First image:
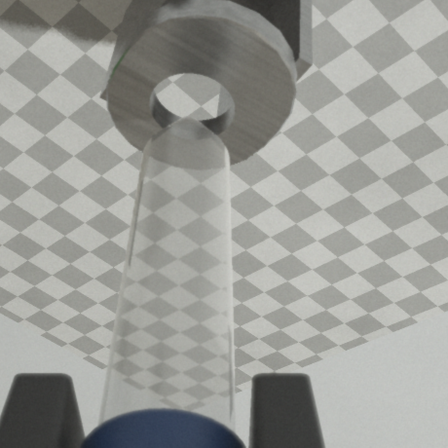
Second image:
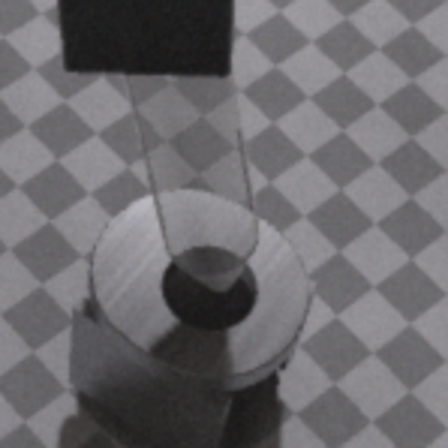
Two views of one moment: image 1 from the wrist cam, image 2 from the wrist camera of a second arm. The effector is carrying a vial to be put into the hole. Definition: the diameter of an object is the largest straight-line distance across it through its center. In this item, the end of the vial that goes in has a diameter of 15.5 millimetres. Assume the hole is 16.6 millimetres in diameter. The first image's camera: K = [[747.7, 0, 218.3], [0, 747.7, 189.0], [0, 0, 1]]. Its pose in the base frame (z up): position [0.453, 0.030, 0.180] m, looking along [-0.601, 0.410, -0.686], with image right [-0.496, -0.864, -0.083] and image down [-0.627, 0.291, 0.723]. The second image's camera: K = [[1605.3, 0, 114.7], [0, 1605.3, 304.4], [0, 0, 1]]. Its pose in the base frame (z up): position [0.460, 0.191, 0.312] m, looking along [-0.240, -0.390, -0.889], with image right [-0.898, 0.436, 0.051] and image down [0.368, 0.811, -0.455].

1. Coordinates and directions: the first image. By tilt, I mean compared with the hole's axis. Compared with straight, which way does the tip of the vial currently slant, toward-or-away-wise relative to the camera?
Away from the camera

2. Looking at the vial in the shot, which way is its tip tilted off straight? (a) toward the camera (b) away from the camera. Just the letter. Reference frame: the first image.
b

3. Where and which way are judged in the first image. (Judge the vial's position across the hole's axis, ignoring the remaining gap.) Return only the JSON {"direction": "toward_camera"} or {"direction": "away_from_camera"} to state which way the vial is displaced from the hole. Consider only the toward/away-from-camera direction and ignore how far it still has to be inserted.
{"direction": "away_from_camera"}

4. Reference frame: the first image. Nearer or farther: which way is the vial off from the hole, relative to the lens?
Farther

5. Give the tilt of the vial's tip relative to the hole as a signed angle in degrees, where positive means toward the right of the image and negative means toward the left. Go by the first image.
-2.6°

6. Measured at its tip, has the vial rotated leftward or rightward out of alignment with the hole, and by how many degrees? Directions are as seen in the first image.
Leftward, 2.6°
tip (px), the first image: [188, 124]
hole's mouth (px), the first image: [192, 107]
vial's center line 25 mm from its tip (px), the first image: [183, 198]
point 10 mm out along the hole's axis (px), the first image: [186, 143]
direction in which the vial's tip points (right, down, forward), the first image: [0.00, -0.55, 0.83]
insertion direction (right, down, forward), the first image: [0.08, -0.72, 0.69]
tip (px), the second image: [221, 282]
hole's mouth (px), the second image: [209, 287]
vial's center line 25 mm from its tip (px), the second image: [203, 195]
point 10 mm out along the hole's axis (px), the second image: [215, 259]
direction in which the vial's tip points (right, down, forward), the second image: [0.17, 0.53, 0.83]
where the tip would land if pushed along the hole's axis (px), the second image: [219, 290]
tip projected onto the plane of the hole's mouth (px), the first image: [190, 114]

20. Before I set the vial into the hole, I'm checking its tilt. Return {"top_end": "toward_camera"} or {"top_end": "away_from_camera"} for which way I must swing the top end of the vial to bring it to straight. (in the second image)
{"top_end": "toward_camera"}

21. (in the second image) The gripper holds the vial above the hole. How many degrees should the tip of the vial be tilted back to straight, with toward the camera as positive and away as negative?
-2.6°
